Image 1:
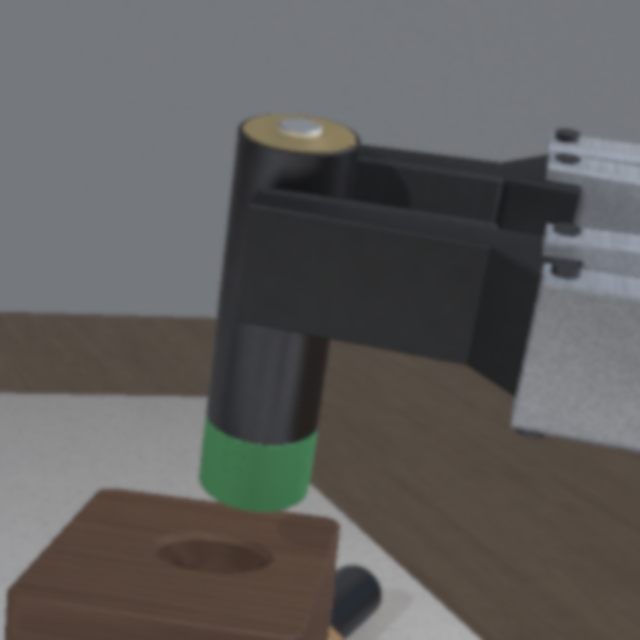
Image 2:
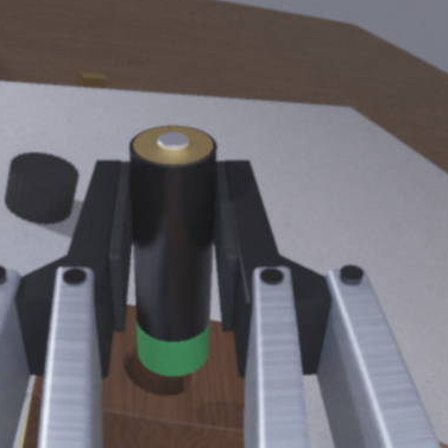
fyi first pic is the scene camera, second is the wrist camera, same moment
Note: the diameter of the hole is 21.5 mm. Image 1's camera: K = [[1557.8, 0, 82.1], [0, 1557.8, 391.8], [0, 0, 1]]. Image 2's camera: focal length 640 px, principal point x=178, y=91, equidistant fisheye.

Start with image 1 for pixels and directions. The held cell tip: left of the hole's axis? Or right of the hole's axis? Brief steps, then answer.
Tip at x=253, y=483, hole at x=211, y=551
Gap along the axis ≈ 14.6 mm
Pushed straight in, it lands at x=246, y=556
Its miss has a component of 35.1 px right
Scale that way ≈ 5.2 px/mm
Offset = 35.1 / 5.2 = 6.8 mm
So: Right
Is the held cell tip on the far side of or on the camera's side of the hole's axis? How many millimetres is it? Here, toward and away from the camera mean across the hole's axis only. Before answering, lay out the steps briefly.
Image 1: tip at x=253, y=483, hole at x=211, y=551
Image 2: tip at x=173, y=351, hole at x=160, y=368
Let g be the gap along the axis, d the offset away from image 1's camera, and s the offset to the right in image 1
s ≈ 6.8 mm
In image 1 it looks 13.6 mm out along the axis: 0.95 g + 0.32 d = 13.6
In image 2 it looks 1.9 mm across the axis (right is positive): 0.94 d + 0.35 s = 1.9
Solving: g = 14.5 mm, d = -0.5 mm
So: Camera's side, 0.5 mm
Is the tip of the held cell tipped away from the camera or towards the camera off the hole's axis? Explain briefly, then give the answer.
If it were straight, the held cell would be seen about 74° from end-on
It's seen about 59° from end-on
Its upper end leans 74 - 59 = 15° towards the camera, so its tip points away from the camera
So: Away
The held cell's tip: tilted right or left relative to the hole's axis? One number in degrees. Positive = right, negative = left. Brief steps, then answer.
Tip at x=253, y=483
50 mm back along its center line: x=285, y=241
If it were straight, that would be at x=277, y=223
The difference has a component of 8.5 px right
At about 5.6 px/mm, that's 8.5 / 5.6 = 1.5 mm
Its upper end leans asin(1.5 / 50) = 2° that way, so its tip points left
So: -2
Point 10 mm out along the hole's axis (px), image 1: x=215, y=502
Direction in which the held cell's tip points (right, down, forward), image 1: [-0.06, 0.88, 0.47]
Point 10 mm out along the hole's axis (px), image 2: x=168, y=346
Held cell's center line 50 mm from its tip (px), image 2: x=173, y=213
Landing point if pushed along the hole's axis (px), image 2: x=161, y=383
